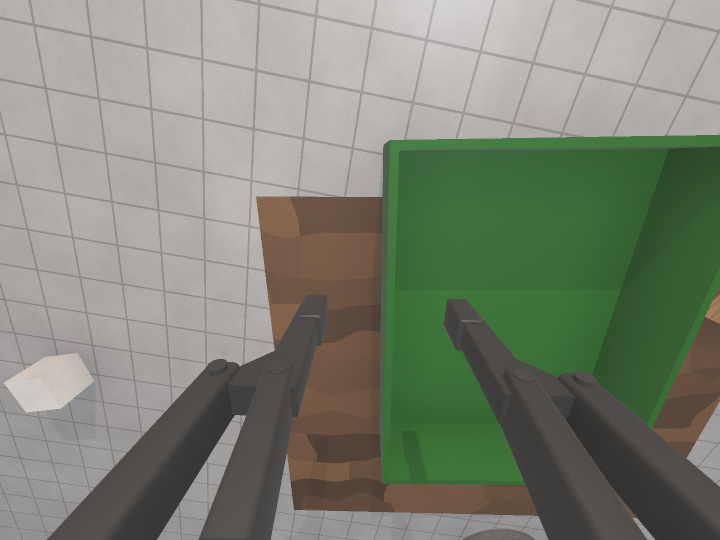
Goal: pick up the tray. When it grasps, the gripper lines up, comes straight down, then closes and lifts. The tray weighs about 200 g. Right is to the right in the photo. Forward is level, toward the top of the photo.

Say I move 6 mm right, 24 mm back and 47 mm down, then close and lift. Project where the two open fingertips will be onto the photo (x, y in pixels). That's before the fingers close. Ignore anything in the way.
(349, 305) and (430, 308)

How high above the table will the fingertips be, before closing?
26 mm

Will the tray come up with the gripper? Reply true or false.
true

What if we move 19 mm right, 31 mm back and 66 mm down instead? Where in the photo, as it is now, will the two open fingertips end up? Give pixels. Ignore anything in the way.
(370, 302) and (442, 304)

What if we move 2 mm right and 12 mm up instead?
(327, 323) and (457, 328)
